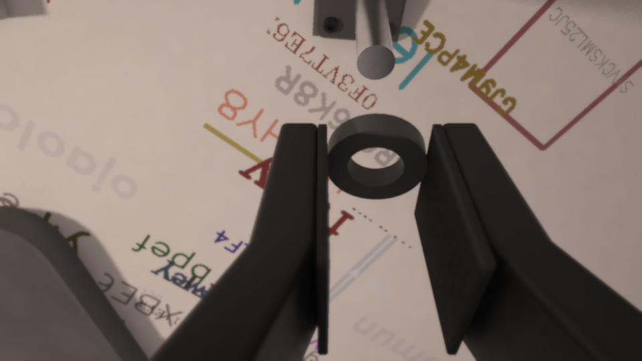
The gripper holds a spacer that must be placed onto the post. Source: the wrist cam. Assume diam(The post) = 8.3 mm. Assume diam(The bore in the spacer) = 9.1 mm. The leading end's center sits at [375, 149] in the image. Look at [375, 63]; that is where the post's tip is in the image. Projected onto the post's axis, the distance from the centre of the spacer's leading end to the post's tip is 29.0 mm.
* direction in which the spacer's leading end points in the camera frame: [0.09, -0.75, 0.66]
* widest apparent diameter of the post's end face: 39 px
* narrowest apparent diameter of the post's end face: 34 px

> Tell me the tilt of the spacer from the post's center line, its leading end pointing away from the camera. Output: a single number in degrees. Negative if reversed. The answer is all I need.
-3
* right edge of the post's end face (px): [395, 60]
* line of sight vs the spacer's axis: 44°
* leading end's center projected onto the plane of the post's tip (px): [368, 62]

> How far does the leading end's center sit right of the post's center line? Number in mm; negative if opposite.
-1.6

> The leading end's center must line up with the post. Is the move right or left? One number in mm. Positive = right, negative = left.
+1.6
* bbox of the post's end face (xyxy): [356, 45, 395, 79]
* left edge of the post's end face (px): [356, 65]
